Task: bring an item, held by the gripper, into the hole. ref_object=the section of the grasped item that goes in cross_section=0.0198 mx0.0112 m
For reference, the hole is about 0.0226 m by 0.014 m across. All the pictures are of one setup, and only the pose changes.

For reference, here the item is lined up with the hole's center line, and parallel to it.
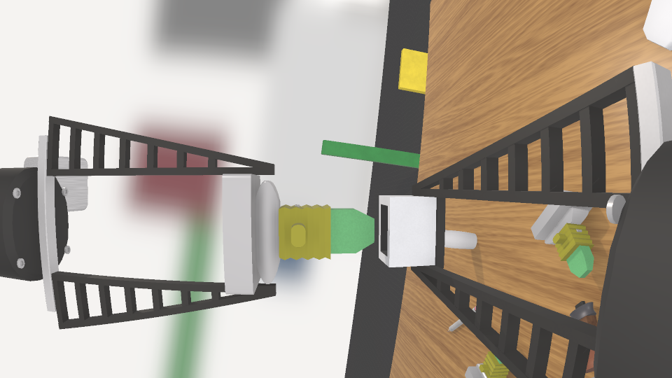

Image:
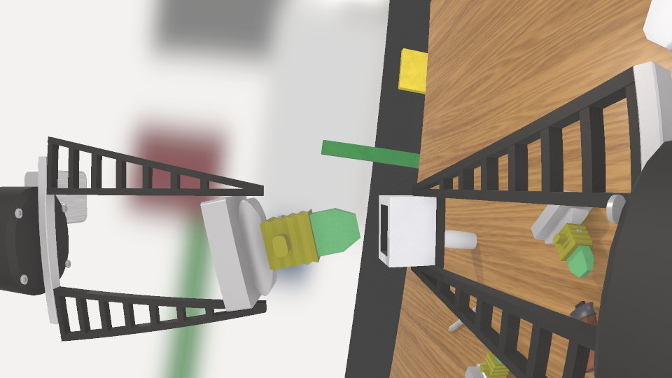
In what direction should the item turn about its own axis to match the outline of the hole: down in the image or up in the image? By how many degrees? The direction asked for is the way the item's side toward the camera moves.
0.0 degrees
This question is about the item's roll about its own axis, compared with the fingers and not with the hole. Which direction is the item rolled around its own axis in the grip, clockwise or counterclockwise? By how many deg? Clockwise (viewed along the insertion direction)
0.7 degrees clockwise
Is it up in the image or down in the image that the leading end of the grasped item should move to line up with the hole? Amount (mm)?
2.2 mm down

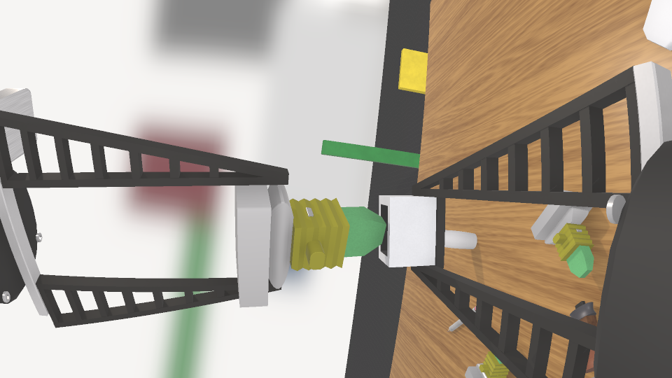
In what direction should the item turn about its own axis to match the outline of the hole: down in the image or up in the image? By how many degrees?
29.3 degrees up
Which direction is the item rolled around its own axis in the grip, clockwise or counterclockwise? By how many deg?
1.3 degrees clockwise
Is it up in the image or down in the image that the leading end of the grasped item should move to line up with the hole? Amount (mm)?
0.4 mm up

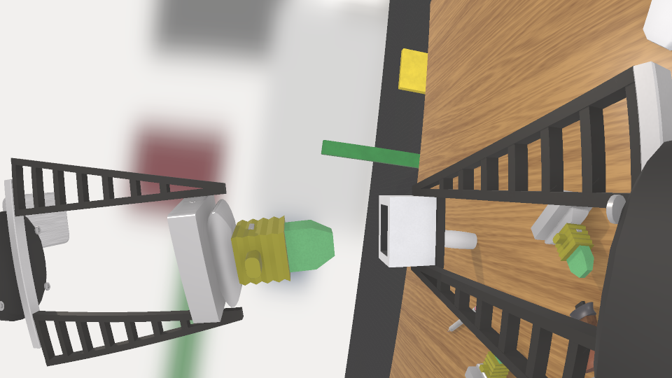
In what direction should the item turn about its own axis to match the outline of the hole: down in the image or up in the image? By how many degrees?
13.6 degrees up
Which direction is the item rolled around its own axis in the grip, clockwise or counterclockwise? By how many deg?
13.6 degrees clockwise
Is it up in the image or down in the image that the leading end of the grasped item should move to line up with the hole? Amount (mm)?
5.3 mm up
